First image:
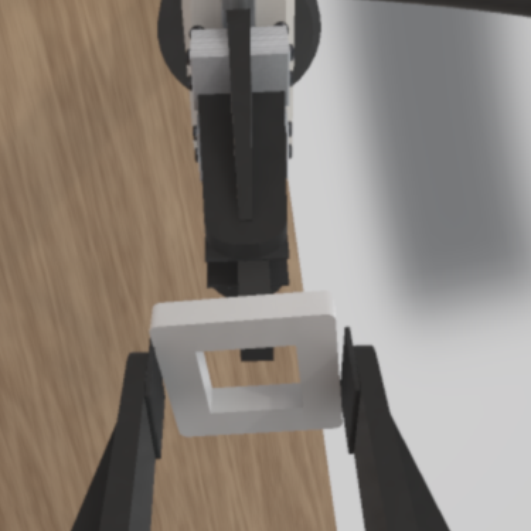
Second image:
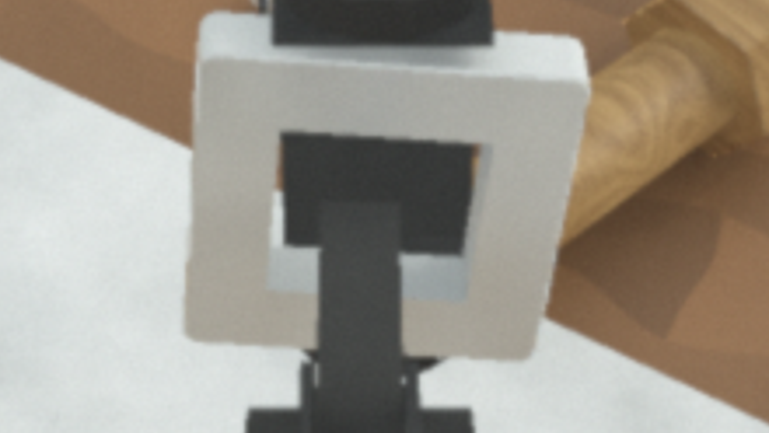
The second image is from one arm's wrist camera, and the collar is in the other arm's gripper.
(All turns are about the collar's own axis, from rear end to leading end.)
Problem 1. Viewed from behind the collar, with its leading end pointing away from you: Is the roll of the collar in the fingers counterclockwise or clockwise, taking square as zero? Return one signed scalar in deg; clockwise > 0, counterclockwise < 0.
-5.4

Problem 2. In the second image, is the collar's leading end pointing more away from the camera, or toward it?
toward
